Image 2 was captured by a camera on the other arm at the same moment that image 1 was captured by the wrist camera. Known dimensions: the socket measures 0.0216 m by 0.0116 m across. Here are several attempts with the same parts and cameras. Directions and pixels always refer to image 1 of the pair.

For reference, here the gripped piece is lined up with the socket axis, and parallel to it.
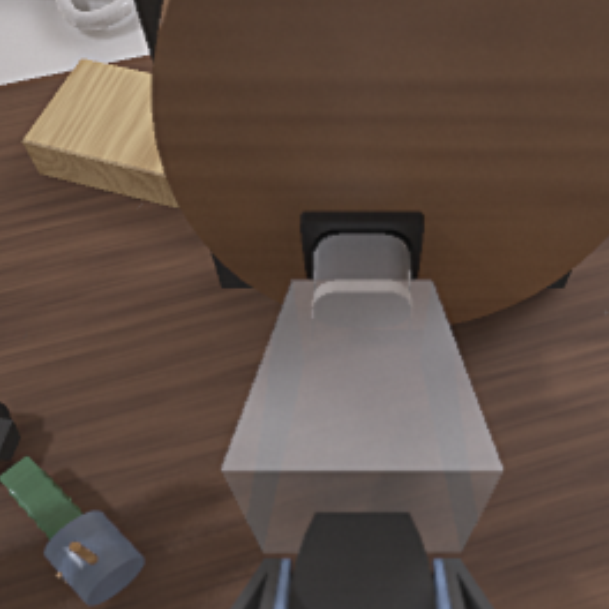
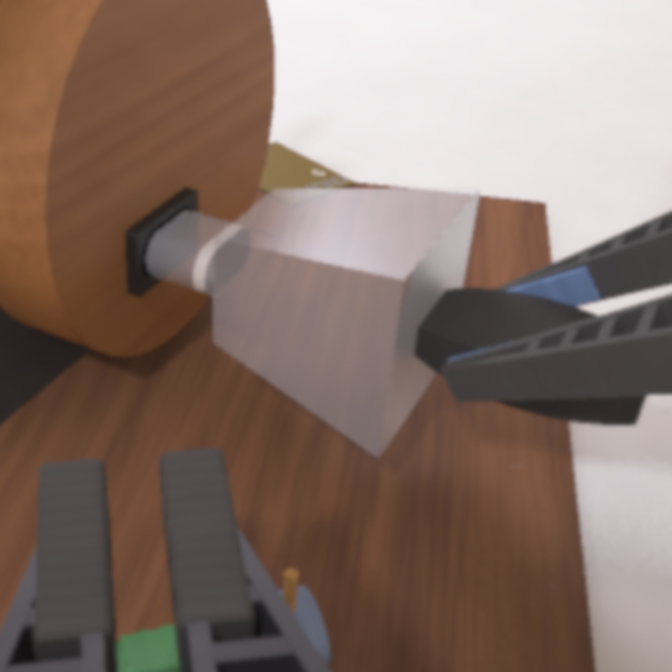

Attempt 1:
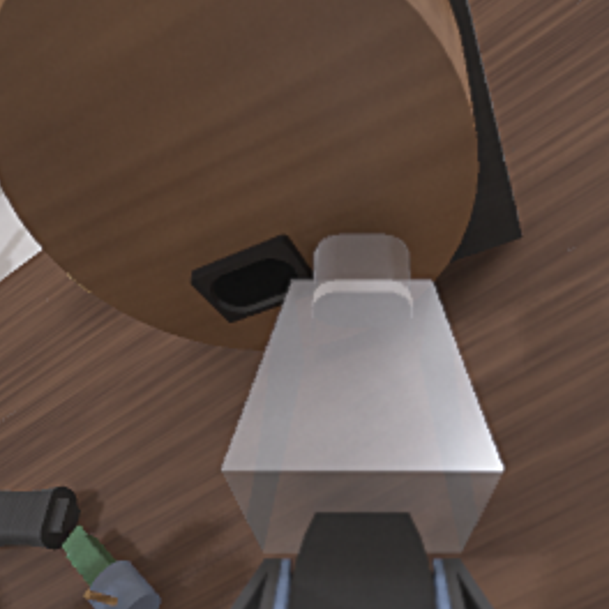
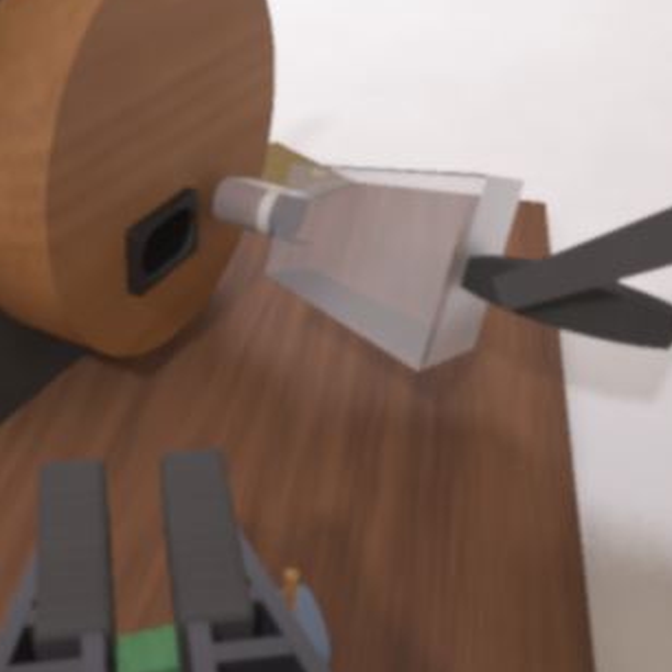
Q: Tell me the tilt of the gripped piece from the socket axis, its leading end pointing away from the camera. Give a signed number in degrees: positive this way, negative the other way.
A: -1
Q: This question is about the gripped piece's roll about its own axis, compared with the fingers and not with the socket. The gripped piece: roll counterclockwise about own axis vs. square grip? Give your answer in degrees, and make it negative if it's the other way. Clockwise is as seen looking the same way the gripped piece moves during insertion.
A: 0
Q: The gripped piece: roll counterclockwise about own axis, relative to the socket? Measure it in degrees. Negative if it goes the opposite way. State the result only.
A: -23
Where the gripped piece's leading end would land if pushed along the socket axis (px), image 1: (361, 248)

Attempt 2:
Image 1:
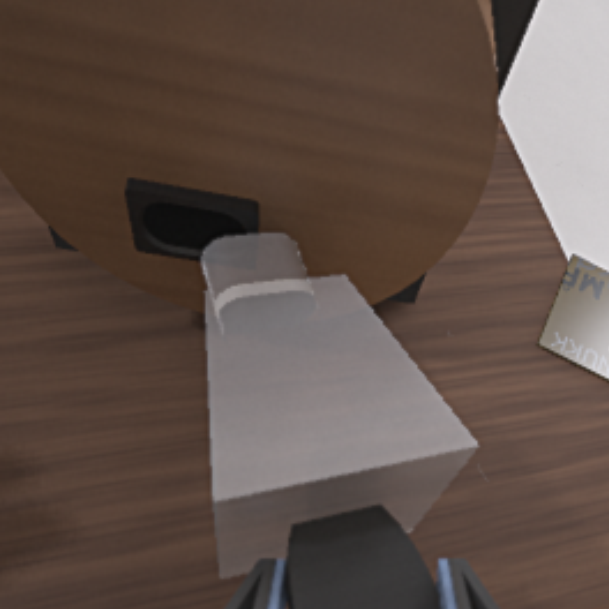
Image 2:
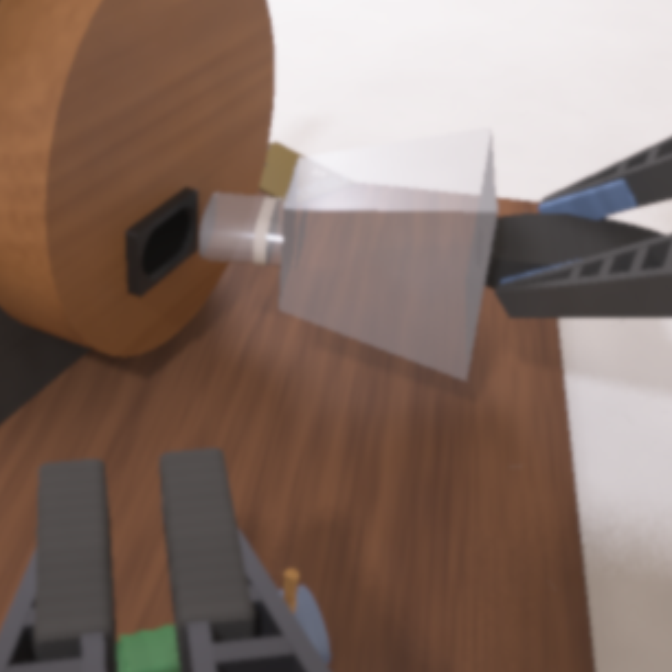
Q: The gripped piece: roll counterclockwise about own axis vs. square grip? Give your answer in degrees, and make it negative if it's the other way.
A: -12
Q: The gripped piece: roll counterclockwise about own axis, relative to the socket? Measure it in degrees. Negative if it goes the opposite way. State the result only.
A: 0
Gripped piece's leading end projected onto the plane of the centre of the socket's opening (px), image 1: (250, 241)

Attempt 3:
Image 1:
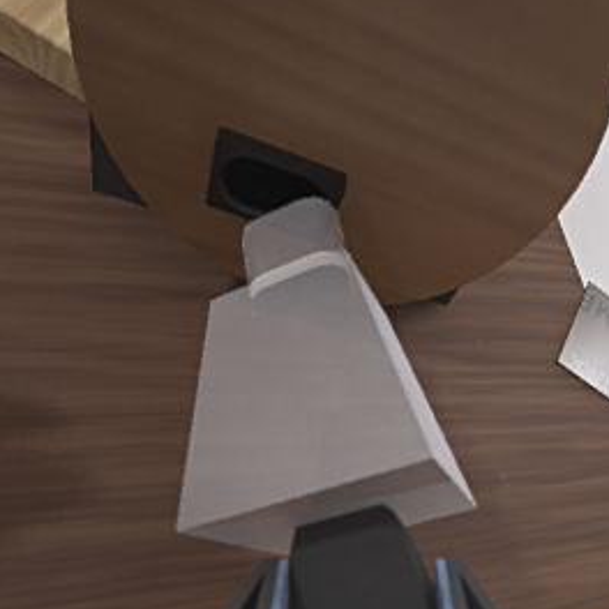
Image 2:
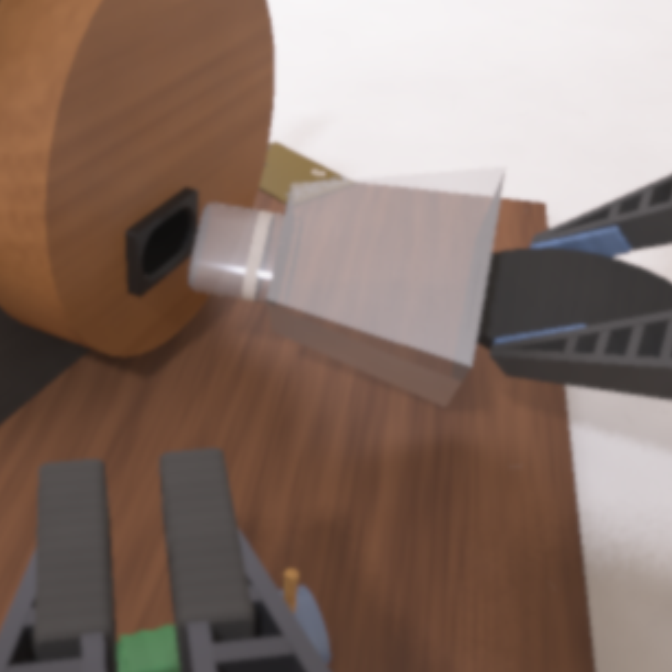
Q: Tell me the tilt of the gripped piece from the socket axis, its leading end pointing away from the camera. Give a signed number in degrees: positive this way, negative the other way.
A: -5
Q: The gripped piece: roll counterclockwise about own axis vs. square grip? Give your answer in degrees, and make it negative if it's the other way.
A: 19
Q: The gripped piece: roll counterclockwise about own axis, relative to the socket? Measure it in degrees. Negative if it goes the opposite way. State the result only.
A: 40
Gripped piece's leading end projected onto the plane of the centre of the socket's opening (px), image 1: (291, 205)

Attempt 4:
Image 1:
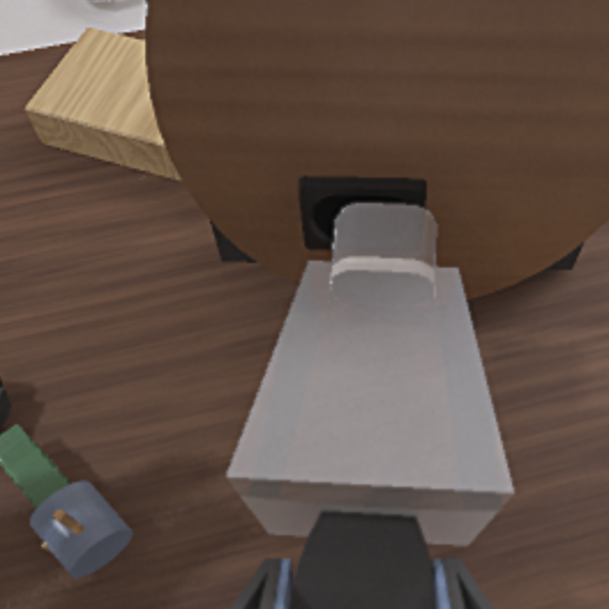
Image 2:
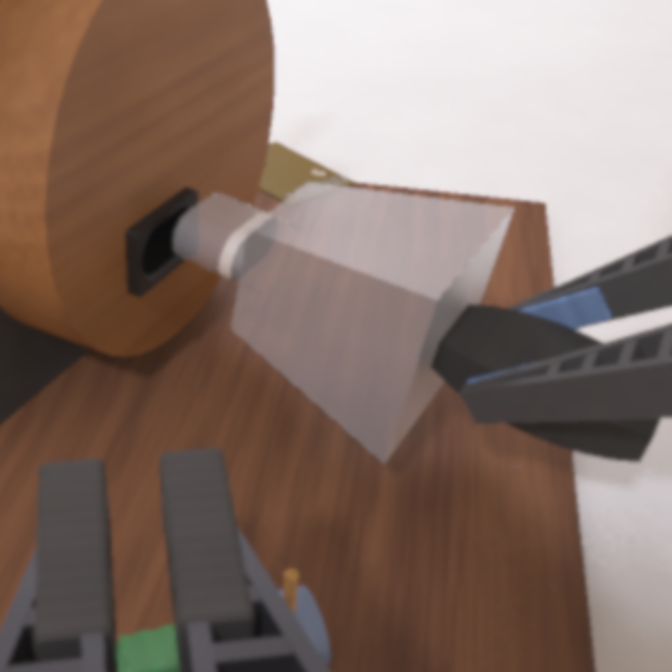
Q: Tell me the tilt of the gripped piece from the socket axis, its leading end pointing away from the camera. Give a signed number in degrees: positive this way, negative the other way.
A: -7
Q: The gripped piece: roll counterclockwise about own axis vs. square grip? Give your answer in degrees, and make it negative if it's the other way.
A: 0
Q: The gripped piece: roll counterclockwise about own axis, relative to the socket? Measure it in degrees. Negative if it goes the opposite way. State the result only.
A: 0
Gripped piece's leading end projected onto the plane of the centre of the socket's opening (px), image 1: (386, 206)
